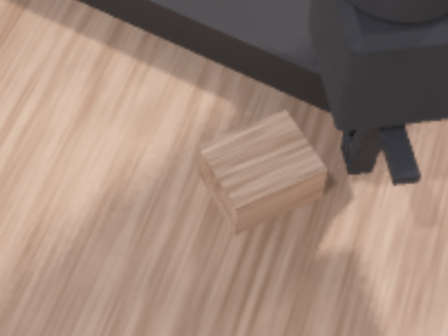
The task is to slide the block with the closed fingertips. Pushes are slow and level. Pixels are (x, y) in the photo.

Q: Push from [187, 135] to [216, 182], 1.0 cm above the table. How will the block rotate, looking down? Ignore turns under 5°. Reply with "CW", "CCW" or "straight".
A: CCW
